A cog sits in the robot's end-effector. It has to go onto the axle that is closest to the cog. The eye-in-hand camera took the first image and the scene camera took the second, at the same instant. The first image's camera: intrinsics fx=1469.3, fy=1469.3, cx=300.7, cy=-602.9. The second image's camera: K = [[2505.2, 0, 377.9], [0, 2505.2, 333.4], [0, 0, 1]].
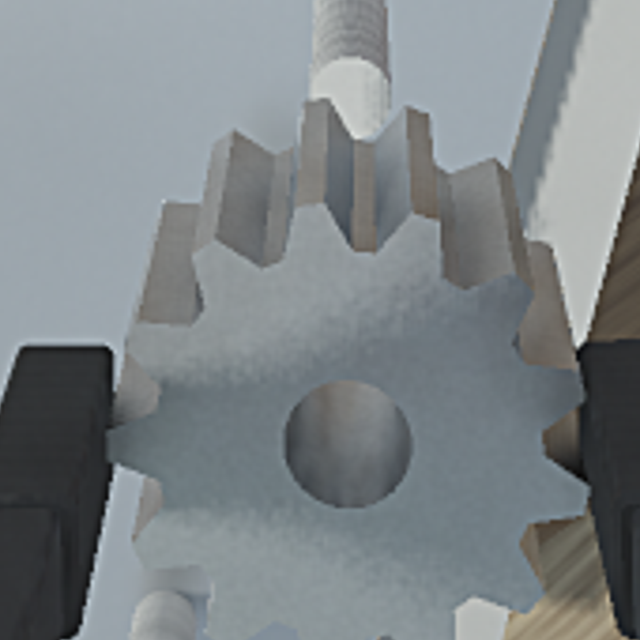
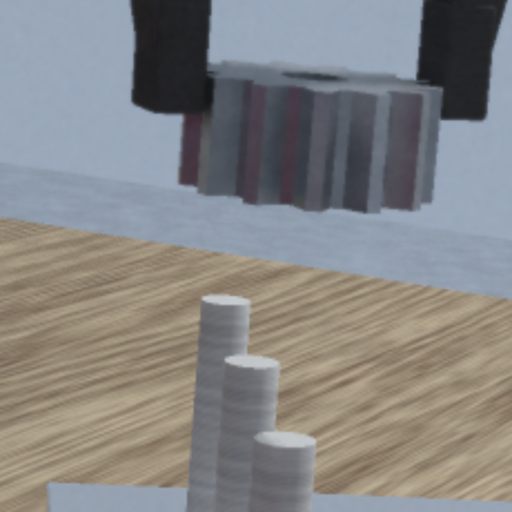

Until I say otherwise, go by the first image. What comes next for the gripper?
It's lined up and straight, so guide it straight on.
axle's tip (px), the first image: (350, 98)
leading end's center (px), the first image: (349, 307)
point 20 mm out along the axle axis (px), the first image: (350, 192)
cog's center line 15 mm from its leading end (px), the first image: (347, 424)
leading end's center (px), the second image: (305, 190)
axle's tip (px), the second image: (285, 439)
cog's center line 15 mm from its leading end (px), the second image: (313, 91)
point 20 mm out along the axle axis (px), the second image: (295, 311)
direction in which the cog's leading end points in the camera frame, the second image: [-0.09, 0.98, 0.20]
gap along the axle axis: 38.6 mm
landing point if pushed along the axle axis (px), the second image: (285, 438)
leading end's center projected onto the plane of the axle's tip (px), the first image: (349, 100)
